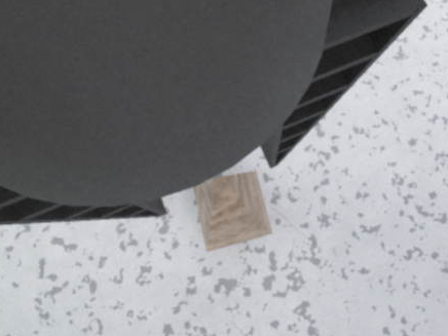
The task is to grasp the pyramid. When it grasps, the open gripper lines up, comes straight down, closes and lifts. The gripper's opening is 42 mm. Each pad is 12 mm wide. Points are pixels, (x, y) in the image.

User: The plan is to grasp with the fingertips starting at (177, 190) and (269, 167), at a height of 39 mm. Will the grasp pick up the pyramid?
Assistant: Yes
